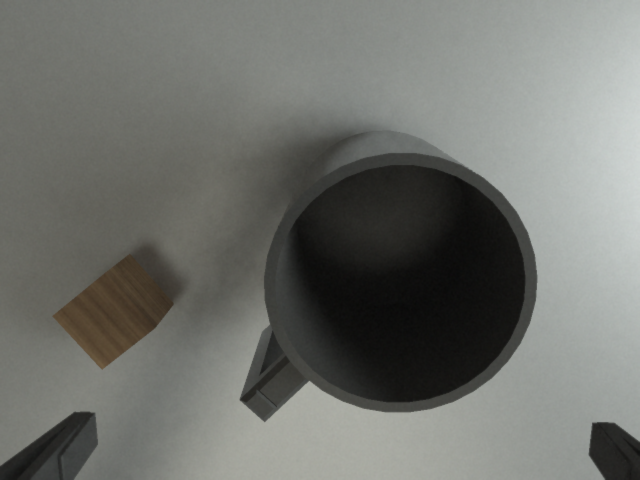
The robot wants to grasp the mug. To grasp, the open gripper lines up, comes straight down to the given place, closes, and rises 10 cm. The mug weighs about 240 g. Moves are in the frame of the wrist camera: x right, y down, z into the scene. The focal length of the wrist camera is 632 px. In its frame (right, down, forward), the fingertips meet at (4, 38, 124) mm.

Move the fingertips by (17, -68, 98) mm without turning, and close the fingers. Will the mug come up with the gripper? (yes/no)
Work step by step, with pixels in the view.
Open fingertips: (242, 154) and (518, 156)
Their height above the table: 55 mm
Way in: clear.
The fingers overlap it by 41 mm from their tips.
They meet a corner or a slope.
That's too steep for friction to hold.
Answer: no

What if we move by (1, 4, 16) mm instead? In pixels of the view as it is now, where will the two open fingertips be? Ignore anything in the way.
(126, 425) and (562, 434)

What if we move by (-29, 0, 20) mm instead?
(0, 402) and (422, 410)

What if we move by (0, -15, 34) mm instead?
(145, 328) and (530, 334)
